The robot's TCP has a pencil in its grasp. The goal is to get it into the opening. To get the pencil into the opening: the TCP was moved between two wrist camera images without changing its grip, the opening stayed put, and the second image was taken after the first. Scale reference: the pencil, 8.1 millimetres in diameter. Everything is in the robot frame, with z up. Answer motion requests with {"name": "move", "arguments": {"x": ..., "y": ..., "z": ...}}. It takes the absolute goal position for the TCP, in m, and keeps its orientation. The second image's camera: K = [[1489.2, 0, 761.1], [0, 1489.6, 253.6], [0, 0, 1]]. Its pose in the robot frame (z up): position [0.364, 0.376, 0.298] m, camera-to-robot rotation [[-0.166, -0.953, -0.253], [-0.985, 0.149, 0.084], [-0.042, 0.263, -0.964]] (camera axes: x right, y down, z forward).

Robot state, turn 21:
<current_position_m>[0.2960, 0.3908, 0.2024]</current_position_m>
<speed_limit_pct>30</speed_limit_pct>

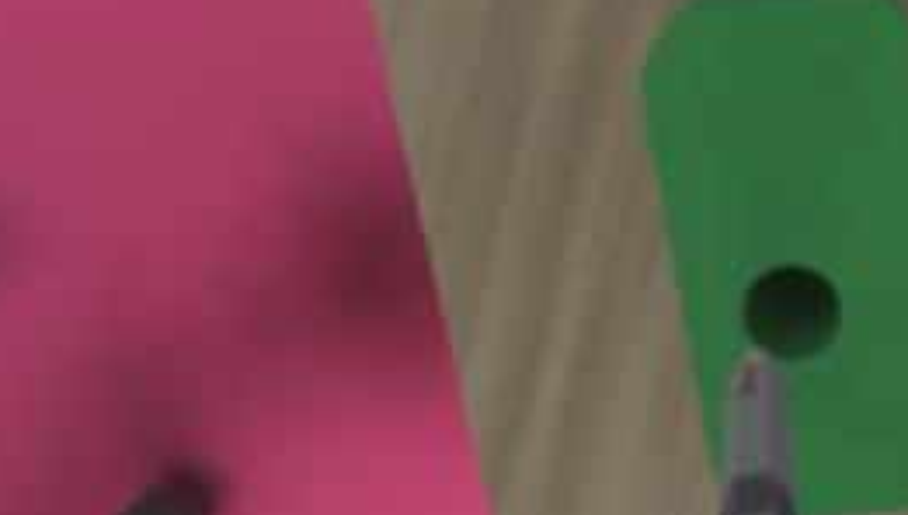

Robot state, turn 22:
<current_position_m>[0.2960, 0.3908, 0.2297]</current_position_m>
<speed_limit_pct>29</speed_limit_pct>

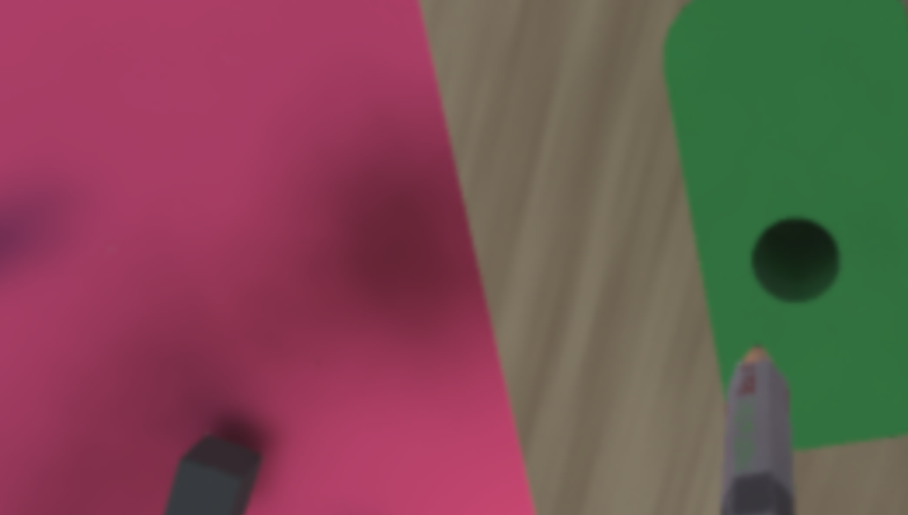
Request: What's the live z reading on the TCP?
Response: 0.2297 m

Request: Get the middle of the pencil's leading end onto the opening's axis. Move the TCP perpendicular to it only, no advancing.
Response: {"name": "move", "arguments": {"x": 0.2999, "y": 0.3853, "z": 0.2297}}

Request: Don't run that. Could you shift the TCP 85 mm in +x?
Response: {"name": "move", "arguments": {"x": 0.3810, "y": 0.3908, "z": 0.2297}}
